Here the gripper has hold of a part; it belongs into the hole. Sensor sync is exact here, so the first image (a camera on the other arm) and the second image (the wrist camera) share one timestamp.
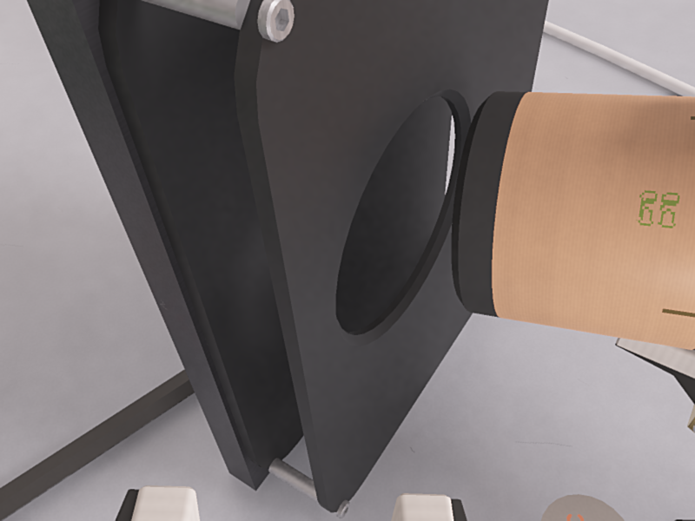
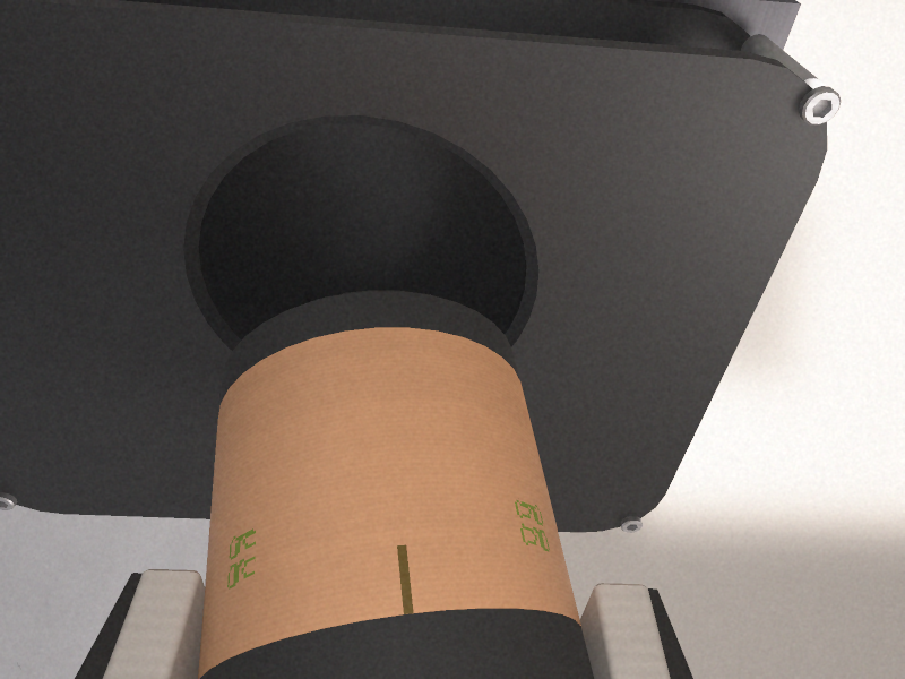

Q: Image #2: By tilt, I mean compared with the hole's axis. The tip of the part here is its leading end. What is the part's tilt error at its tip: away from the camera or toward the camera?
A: The tip is off by 10.8° toward the camera.
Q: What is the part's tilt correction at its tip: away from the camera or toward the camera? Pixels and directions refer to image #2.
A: The tip needs 10.8° away from the camera.
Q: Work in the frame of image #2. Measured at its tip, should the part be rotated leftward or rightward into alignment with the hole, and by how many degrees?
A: Rightward, 9.9°
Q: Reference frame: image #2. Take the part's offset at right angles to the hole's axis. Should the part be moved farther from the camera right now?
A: No
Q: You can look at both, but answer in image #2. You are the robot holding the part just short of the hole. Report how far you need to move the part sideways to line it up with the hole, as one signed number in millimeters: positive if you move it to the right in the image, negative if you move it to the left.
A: -4 mm
